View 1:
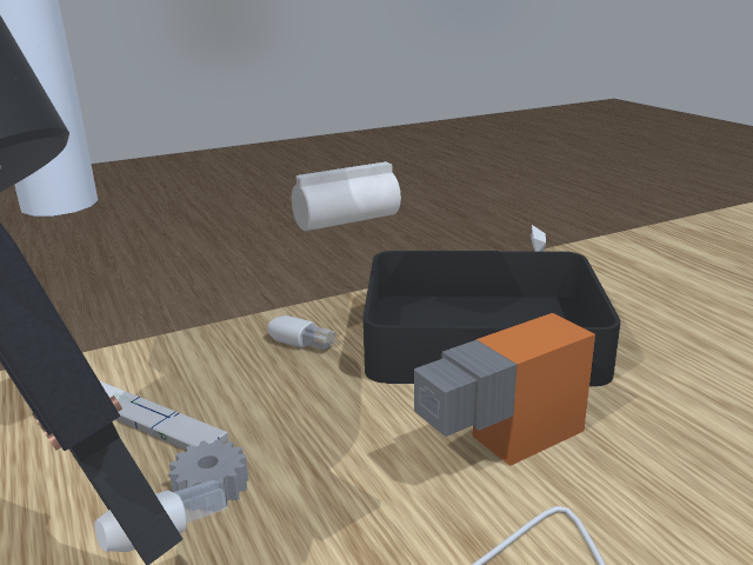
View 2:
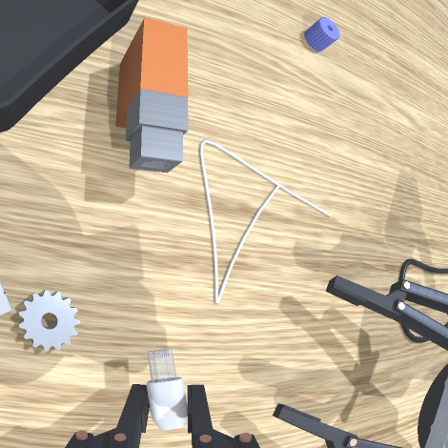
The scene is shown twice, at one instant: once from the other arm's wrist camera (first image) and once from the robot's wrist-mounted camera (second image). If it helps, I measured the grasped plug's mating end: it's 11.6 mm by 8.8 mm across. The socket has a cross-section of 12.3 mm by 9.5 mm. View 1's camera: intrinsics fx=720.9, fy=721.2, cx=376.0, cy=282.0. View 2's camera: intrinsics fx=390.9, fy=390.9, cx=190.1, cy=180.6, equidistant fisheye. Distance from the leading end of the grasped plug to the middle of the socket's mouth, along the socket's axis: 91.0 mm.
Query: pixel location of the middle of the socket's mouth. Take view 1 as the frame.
(429, 402)
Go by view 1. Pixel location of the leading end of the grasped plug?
(218, 496)
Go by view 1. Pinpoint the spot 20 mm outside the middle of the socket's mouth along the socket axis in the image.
(387, 418)
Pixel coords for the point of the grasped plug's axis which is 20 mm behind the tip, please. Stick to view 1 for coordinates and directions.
(161, 515)
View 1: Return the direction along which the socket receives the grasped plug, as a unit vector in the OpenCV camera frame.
[0.84, -0.23, 0.48]
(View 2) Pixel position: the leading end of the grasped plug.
(159, 350)
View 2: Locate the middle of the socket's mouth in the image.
(155, 165)
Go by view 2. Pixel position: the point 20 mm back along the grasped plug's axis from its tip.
(165, 389)
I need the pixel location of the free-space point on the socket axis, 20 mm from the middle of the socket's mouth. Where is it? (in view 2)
(154, 204)
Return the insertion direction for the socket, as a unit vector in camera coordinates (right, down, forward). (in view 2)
[-0.01, -0.96, 0.27]
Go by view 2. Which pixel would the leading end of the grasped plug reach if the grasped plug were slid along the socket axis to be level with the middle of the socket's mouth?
(159, 167)
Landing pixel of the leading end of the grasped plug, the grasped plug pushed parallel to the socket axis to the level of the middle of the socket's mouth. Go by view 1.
(433, 411)
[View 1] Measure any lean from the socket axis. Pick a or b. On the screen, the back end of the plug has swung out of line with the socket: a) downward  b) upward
b
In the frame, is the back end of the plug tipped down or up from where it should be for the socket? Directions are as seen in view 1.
up
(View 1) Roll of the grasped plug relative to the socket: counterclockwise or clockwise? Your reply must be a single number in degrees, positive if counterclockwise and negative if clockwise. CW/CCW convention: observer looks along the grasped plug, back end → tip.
24
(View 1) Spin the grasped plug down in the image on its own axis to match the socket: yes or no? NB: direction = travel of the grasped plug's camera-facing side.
Yes
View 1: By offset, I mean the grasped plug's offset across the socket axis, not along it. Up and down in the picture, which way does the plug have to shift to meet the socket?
Up
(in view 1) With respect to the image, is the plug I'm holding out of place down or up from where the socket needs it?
down
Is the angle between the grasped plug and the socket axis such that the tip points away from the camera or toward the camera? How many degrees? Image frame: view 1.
Away, 9 degrees
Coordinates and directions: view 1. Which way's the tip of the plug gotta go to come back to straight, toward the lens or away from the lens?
Toward
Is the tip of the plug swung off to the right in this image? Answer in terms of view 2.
No.
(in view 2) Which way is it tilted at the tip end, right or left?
left
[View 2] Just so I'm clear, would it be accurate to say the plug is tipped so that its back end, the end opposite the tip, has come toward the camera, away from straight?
Yes
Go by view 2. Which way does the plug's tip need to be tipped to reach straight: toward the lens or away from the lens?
Toward the lens, by 6°.
